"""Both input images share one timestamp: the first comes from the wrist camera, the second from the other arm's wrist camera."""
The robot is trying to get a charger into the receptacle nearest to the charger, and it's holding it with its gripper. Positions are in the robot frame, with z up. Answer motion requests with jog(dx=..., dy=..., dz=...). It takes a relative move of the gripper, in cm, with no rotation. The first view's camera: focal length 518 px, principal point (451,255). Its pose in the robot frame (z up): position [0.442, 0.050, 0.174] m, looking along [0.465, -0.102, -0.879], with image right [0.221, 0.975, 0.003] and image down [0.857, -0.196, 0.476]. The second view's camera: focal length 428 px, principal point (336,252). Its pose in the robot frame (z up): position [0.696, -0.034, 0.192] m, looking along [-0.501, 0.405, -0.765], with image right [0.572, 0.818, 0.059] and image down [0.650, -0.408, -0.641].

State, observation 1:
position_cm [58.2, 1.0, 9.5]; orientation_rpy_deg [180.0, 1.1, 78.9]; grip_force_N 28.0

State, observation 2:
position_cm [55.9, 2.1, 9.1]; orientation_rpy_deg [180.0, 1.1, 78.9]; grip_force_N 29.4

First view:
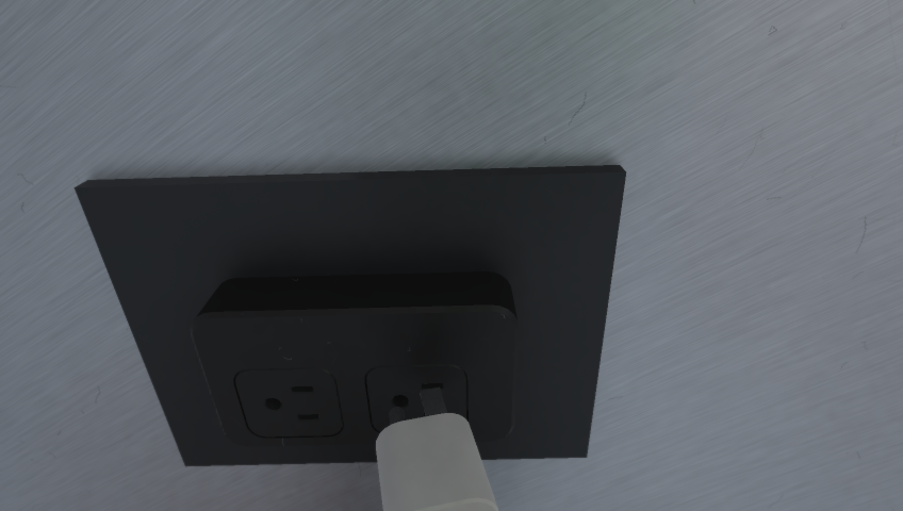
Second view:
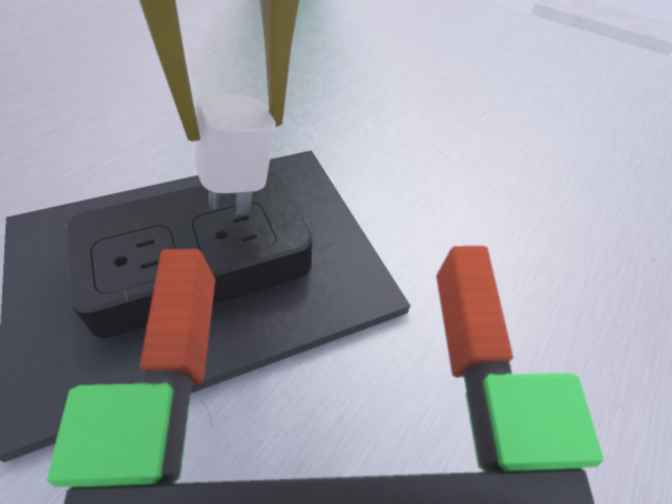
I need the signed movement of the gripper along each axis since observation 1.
[-2.3, 1.1, -0.4]

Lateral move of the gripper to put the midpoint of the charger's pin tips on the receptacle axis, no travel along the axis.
jog(dx=0.7, dy=-0.1, dz=0.0)

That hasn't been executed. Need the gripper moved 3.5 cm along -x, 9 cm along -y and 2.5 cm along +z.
jog(dx=-3.5, dy=-9.0, dz=2.5)
